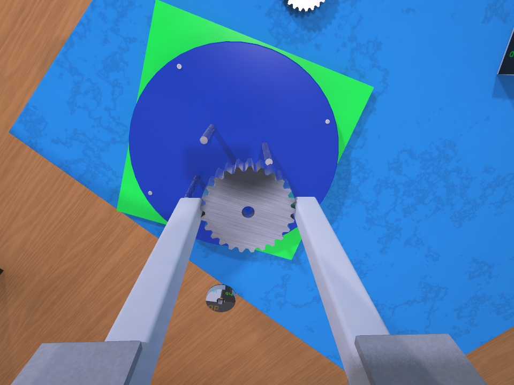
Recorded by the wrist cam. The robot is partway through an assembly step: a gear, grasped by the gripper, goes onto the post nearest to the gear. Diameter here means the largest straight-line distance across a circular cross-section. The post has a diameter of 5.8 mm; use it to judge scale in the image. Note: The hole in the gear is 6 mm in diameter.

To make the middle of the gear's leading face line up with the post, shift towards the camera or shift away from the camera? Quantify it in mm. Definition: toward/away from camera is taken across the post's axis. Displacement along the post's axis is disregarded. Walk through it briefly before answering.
Leading end at (248, 200), post at (268, 162)
Gap along the axis ≈ 82.1 mm
Pushed straight on, it lands at (247, 157)
Its miss has a component of 7.8 px towards the camera
Scale that way ≈ 1.25 px/mm
Offset = 7.8 / 1.25 = 6.2 mm
So: 6.2 mm away
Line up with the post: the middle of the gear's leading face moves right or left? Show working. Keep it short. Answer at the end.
Leading end at (248, 200), post at (268, 162)
Gap along the axis ≈ 82.1 mm
Pushed straight on, it lands at (247, 157)
Its miss has a component of 20.4 px left
Scale that way ≈ 1.29 px/mm
Offset = 20.4 / 1.29 = 15.8 mm
So: right
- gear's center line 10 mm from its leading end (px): (248, 209)
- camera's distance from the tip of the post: 22.6 cm
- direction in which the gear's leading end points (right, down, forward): [-0.03, -0.39, 0.92]
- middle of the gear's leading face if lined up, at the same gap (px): (280, 207)
